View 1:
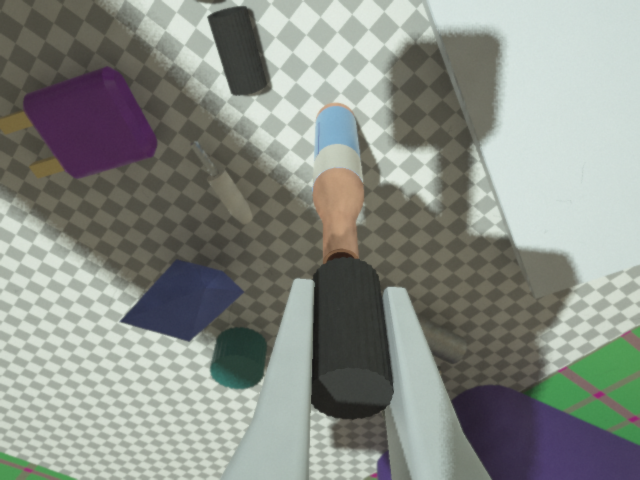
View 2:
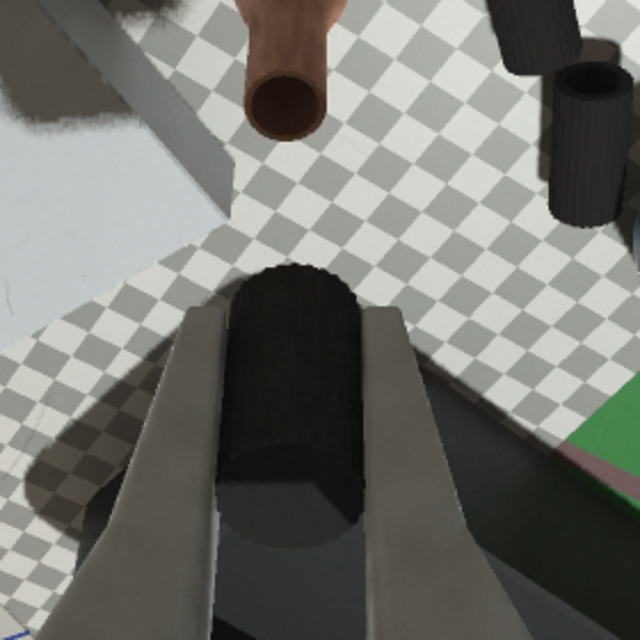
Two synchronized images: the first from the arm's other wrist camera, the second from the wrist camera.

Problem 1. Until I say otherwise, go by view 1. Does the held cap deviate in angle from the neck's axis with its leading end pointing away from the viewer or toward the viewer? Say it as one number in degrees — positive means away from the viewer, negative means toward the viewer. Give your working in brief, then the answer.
Leading end at [345, 283]
20 mm back along its center line: [348, 355]
If it were straight, that would be at [349, 354]
The difference has a component of 0.7 px away from the viewer
At about 3.53 px/mm, that's 0.7 / 3.53 = 0.2 mm
Its tail end leans asin(0.2 / 20) = 1° that way, so its leading end points toward the viewer
So: -1
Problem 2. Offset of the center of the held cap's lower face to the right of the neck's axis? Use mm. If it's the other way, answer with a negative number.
0.9
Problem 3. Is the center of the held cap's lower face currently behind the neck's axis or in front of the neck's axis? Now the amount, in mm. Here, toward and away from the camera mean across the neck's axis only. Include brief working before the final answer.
View 1: leading end at [345, 283], neck at [341, 263]
View 2: leading end at [295, 316], neck at [285, 106]
Let g be the gap along the axis, d the offset away from view 1's camera, and s the offset to the right in view 1
s ≈ 0.9 mm
In view 1 it looks 4.4 mm out along the axis: 0.64 g + 0.77 d = 4.4
In view 2 it looks 23.2 mm out along the axis: 0.51 g - 0.84 d + 0.2 s = 23.2
Solving: g = 23.0 mm, d = -13.4 mm
So: in front, 13.4 mm
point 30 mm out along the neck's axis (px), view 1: [344, 348]
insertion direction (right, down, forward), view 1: [0.01, -0.60, 0.80]
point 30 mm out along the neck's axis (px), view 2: [278, 256]
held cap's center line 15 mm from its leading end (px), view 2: [292, 404]
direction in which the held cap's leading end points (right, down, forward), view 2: [0.00, -0.65, 0.76]
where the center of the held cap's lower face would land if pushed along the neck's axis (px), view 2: [298, 200]
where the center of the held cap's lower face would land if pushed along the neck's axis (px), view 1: [342, 223]
